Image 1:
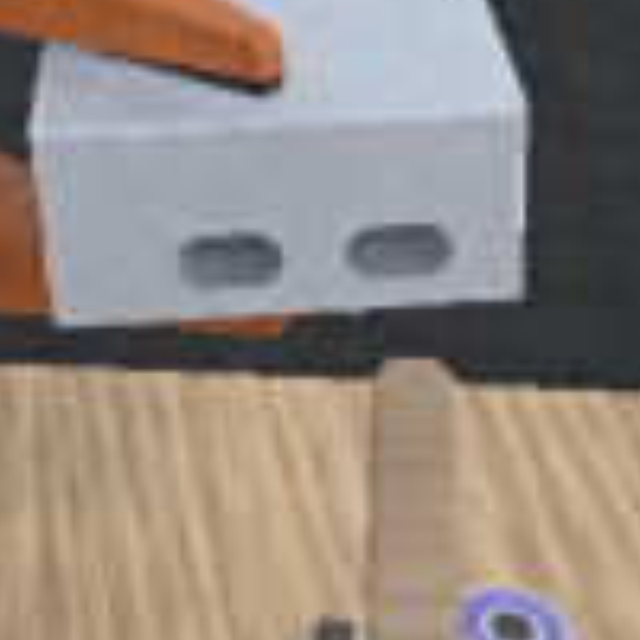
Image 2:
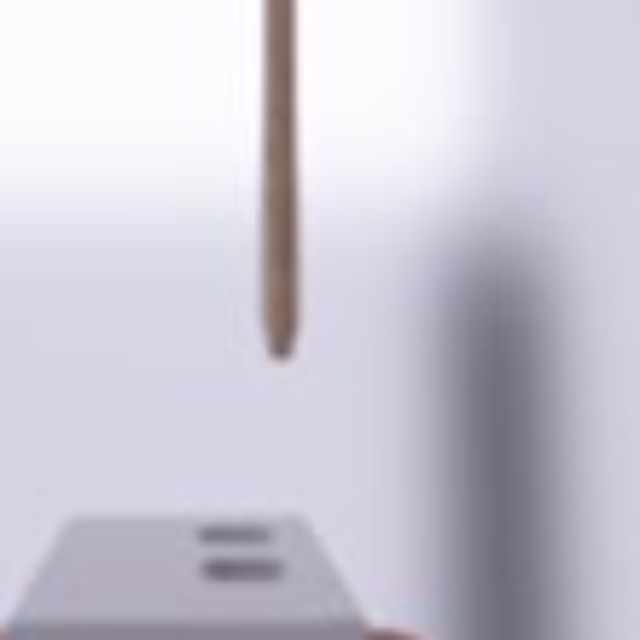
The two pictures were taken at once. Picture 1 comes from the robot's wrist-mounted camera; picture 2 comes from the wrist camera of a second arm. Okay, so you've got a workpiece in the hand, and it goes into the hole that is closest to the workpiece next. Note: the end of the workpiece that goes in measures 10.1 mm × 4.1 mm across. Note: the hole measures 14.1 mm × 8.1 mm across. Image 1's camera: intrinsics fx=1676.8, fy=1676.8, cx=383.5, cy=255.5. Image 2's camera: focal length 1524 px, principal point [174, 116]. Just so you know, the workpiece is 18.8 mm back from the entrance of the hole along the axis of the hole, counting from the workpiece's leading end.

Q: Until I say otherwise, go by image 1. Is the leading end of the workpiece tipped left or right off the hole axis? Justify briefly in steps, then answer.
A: Leading end at [413, 365]
30 mm back along its center line: [413, 528]
If it were straight, that would be at [445, 525]
The difference has a component of 31.6 px left
At about 9.37 px/mm, that's 31.6 / 9.37 = 3.4 mm
Its tail end leans asin(3.4 / 30) = 7° that way, so its leading end points right
Answer: Right
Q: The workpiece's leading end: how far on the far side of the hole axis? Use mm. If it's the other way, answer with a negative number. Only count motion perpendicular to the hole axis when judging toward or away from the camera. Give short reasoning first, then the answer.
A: Image 1: leading end at [413, 365], hole at [399, 252]
Image 2: leading end at [279, 356], hole at [236, 535]
Let g be the gap along the axis, d the offset away from image 1's camera, and s the offset to the right in image 1
s ≈ -1.2 mm
In image 1 it looks 13.9 mm out along the axis: 0.52 g + 0.85 d = 13.9
In image 2 it looks 18.6 mm out along the axis: 0.99 g + 0.03 d + 0.14 s = 18.6
Solving: g = 18.8 mm, d = 4.8 mm
Answer: 4.8
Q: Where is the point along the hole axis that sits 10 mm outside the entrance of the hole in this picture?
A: [408, 293]
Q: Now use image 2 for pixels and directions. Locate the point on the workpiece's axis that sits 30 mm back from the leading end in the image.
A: [279, 79]
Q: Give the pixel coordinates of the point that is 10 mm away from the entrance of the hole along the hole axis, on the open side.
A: [235, 439]
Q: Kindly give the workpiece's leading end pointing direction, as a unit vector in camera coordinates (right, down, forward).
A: [0.00, 1.00, -0.02]
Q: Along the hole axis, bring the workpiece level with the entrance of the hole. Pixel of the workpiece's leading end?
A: [281, 535]
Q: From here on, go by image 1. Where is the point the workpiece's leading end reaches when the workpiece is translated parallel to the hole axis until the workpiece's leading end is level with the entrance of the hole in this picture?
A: [397, 283]
